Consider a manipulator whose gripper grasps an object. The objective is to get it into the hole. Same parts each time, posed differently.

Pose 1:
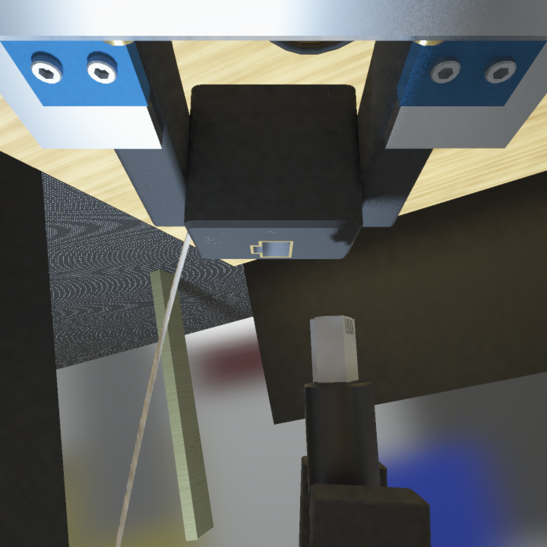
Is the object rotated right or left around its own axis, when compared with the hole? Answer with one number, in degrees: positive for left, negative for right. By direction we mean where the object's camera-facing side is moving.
23

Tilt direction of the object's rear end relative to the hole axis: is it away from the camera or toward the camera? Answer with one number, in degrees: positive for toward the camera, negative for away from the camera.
-4
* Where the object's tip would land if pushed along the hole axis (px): (332, 248)
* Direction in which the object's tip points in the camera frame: [-0.03, -0.98, 0.20]

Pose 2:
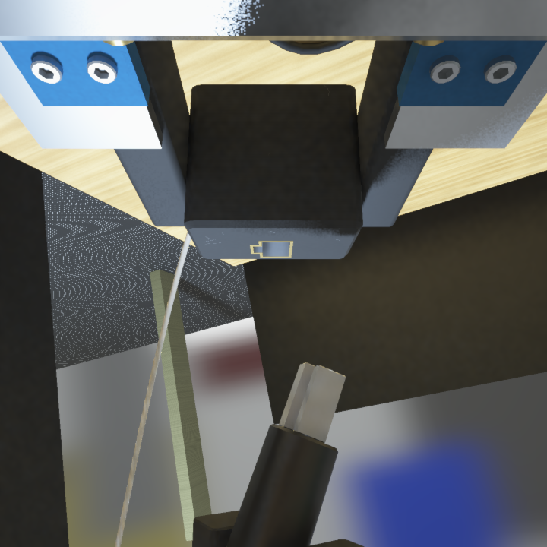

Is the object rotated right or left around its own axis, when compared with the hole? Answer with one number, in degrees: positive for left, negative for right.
-12

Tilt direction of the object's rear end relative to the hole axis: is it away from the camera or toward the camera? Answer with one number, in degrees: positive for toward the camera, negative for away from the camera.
6
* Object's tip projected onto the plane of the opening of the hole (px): (321, 249)
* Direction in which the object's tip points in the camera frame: [0.35, -0.88, 0.31]

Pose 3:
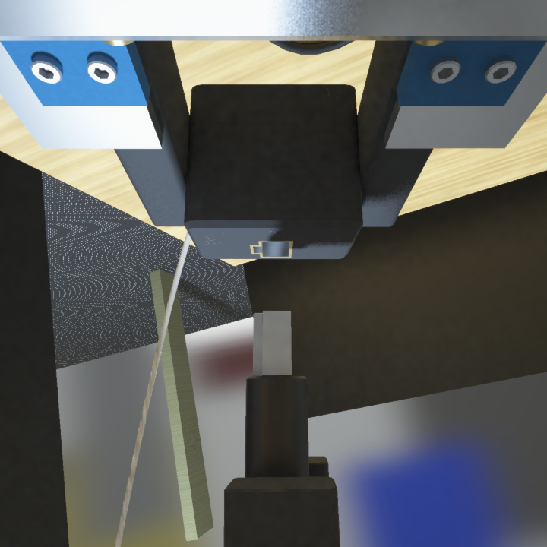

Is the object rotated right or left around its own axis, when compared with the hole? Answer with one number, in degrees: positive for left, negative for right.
-2

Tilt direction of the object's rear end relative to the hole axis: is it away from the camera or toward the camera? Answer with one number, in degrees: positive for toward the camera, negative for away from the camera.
0
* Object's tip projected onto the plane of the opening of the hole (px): (275, 252)
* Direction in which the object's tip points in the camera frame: [0.00, -0.97, 0.26]

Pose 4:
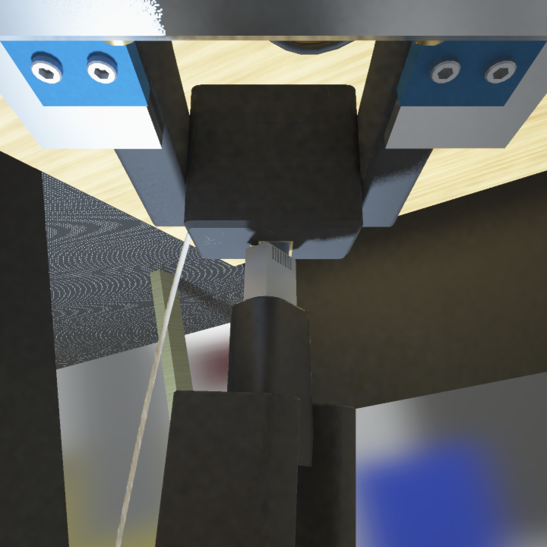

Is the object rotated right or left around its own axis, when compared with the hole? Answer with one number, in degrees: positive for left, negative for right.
38

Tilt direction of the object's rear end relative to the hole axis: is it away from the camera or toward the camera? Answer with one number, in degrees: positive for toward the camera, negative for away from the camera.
11
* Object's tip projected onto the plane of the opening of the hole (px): (271, 247)
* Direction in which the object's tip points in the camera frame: [0.00, -0.90, 0.44]
